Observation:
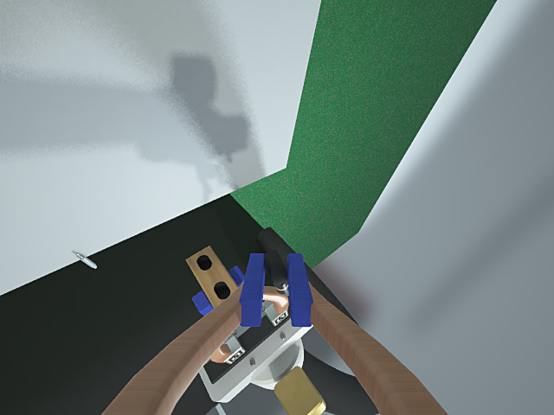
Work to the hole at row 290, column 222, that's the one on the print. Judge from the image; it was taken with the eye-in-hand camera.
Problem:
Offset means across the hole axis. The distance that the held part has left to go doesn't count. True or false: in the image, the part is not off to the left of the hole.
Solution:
True
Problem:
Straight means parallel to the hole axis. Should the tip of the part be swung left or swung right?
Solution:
It should be swung left.
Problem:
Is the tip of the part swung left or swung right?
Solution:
It's swung right.
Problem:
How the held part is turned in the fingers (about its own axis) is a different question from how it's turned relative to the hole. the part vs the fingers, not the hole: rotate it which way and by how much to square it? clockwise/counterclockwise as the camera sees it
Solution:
clockwise, 20.4°
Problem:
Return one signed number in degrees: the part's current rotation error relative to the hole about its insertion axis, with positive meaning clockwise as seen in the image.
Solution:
16.8
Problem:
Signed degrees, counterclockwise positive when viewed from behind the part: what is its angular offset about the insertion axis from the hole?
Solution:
-16.8
